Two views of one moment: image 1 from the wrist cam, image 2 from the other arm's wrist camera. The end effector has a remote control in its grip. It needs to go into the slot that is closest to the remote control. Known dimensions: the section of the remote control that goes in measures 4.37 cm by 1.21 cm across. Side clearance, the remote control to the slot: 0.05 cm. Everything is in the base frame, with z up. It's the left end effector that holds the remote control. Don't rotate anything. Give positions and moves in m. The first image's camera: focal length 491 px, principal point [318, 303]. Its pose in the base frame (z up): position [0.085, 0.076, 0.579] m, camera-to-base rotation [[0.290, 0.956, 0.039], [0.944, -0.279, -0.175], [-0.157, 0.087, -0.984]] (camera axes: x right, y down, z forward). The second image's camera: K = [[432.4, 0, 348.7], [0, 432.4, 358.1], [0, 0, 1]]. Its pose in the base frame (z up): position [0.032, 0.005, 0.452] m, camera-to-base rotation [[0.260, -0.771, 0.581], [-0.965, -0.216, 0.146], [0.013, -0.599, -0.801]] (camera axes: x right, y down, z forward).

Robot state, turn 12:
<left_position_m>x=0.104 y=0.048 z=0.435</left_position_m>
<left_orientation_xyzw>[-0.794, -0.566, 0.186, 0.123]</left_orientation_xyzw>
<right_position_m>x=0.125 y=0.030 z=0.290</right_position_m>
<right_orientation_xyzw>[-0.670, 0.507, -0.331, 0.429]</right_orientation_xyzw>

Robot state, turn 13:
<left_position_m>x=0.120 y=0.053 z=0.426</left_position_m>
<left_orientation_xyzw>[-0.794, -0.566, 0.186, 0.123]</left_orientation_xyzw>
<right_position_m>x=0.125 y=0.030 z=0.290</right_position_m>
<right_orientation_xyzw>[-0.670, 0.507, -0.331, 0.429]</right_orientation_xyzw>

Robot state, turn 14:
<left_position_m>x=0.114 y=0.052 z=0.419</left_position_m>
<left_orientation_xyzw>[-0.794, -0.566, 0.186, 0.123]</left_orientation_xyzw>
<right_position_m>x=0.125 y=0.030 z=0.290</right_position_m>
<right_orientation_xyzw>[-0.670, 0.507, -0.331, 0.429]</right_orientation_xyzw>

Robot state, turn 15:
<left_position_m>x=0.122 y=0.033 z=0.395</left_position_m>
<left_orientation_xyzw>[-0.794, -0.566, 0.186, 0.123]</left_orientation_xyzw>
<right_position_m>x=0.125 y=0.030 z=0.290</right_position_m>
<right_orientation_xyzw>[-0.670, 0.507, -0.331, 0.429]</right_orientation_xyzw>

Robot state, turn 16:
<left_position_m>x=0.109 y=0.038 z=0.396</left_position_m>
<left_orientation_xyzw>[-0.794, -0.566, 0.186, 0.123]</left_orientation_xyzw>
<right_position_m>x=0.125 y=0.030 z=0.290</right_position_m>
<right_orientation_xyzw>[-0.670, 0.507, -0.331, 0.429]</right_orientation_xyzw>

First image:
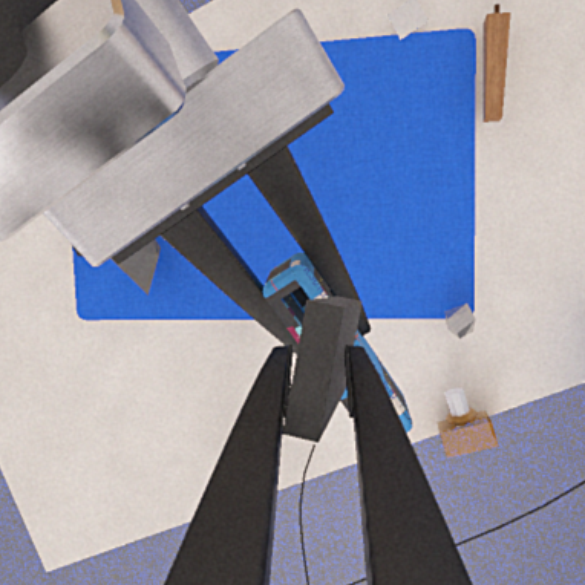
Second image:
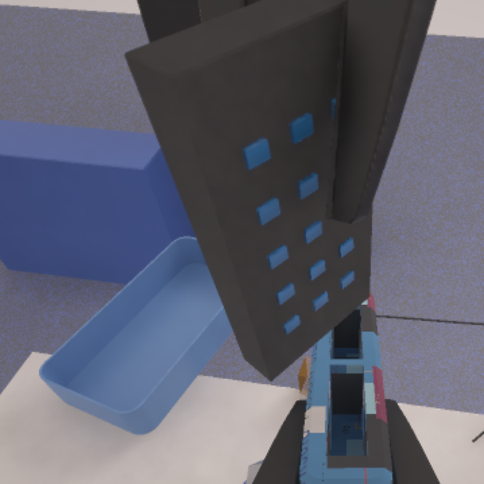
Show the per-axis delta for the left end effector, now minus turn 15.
x=-0.013 y=0.005 z=0.001
